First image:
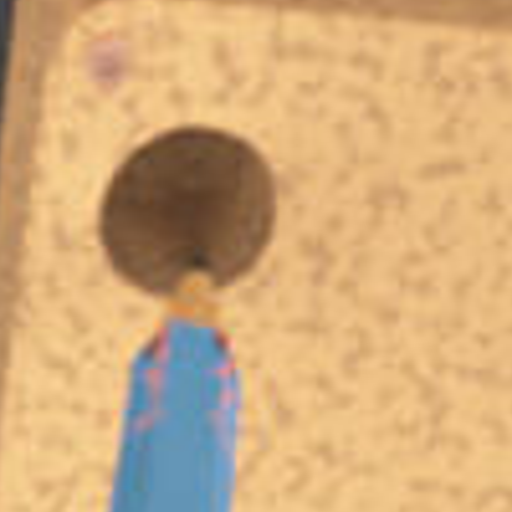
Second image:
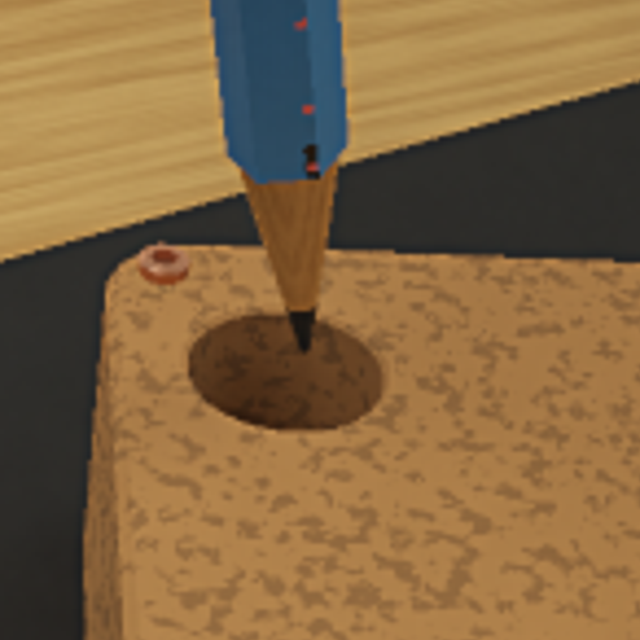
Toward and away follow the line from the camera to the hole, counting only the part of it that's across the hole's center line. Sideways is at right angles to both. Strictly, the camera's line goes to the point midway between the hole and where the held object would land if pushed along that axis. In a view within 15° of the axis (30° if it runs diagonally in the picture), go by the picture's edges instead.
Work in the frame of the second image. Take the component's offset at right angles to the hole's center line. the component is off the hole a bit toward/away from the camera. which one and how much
toward, 2.2 mm
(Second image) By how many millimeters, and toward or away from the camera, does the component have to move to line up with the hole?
2.2 mm away from the camera.
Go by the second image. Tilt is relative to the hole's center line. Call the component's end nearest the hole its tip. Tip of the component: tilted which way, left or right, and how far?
11° to the right
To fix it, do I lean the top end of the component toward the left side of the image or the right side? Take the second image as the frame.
Right side
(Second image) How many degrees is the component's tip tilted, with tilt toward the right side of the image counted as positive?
11°
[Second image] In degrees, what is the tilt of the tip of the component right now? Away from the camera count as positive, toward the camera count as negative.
+5°
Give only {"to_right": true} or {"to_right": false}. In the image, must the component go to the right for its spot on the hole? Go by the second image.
{"to_right": false}
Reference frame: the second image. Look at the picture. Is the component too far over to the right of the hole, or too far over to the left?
right
